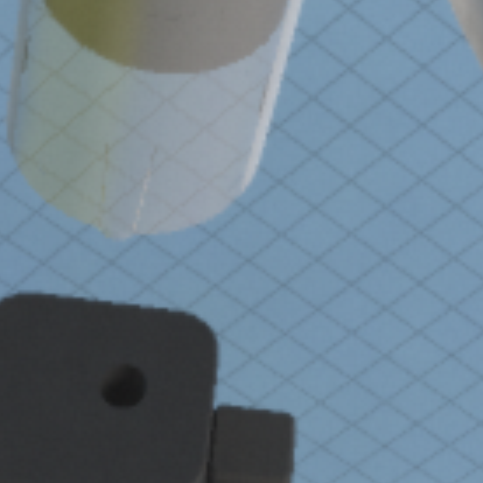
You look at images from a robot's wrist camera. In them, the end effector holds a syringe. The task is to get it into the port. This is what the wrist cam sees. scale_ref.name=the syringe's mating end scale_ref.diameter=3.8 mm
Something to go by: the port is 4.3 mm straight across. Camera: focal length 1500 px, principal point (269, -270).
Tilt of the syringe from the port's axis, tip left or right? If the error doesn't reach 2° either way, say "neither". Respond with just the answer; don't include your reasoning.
left

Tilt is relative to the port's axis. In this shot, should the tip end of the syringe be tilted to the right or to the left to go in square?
It should be tilted to the right.

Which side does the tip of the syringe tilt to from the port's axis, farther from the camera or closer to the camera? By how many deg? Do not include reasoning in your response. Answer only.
0°

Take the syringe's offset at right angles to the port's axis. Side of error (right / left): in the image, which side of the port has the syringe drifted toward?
Left

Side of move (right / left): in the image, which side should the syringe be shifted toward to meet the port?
Right

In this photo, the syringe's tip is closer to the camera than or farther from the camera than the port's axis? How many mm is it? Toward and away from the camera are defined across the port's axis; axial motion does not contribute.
closer, 1.3 mm

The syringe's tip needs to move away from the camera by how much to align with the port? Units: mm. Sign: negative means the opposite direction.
1.3
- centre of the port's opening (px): (123, 386)
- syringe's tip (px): (116, 224)
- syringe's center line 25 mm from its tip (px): (157, 9)
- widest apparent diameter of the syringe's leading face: 37 px
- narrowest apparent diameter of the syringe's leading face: 32 px
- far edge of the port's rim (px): (124, 364)
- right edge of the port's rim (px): (146, 386)
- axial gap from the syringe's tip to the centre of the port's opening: 25.7 mm
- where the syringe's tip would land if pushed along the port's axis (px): (106, 398)
